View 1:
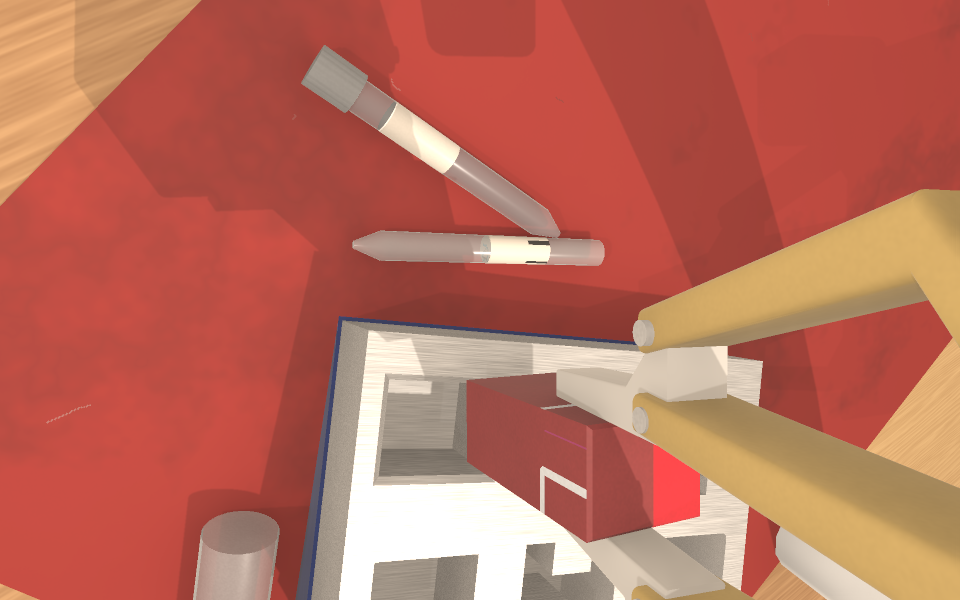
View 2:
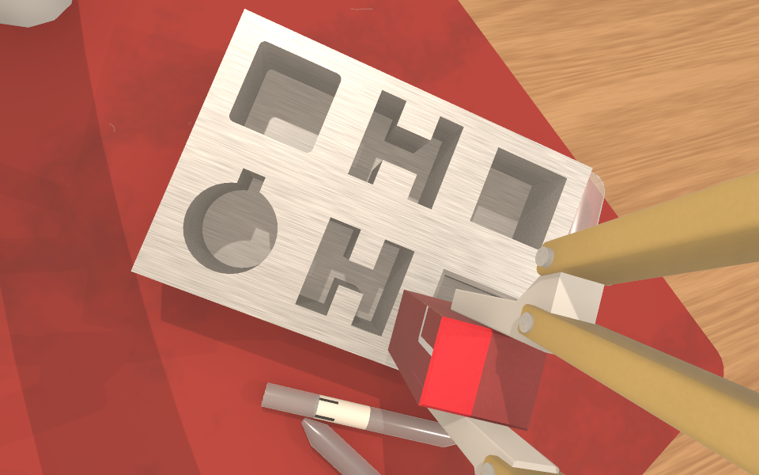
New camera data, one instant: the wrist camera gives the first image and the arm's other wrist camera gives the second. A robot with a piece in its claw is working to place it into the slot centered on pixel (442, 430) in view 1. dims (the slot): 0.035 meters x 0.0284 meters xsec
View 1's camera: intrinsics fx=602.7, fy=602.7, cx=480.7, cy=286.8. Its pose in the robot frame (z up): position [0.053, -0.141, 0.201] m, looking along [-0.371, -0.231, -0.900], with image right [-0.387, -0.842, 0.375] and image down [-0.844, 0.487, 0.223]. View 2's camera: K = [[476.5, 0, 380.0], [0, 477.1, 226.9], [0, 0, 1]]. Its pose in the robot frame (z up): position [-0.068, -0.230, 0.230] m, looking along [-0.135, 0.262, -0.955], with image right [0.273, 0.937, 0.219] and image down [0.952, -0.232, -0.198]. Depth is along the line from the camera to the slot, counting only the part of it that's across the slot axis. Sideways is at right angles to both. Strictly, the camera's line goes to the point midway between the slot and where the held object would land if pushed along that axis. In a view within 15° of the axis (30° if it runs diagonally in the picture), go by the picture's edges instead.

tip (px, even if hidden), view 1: (511, 414)
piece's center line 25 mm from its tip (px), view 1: (557, 434)
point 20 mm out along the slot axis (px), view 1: (467, 447)
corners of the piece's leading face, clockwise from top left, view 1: (468, 382), (552, 374), (552, 445), (468, 457)
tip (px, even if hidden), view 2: (433, 328)
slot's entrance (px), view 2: (472, 322)
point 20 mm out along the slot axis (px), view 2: (490, 333)
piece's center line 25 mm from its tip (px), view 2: (450, 343)
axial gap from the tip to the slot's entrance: 10 mm
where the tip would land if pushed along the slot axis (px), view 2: (426, 324)
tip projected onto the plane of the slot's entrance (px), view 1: (497, 408)
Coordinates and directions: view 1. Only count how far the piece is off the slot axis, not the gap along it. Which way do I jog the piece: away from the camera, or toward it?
toward
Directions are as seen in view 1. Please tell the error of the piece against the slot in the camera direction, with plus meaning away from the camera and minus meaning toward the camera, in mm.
+13 mm
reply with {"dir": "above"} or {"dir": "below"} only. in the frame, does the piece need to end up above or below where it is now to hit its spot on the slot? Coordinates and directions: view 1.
{"dir": "below"}
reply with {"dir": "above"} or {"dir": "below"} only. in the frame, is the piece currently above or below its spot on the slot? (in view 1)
{"dir": "above"}
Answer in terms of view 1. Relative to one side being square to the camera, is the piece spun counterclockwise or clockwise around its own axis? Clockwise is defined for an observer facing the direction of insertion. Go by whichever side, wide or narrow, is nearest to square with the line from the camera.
counterclockwise
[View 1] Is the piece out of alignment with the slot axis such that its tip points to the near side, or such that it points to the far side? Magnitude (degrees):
1° to the near side
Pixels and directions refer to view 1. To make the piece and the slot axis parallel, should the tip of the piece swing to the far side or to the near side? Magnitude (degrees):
1° to the far side
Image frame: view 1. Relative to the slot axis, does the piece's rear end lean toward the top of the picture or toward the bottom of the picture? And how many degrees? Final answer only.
1° up
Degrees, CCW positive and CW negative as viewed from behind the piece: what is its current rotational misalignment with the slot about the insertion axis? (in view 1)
7°
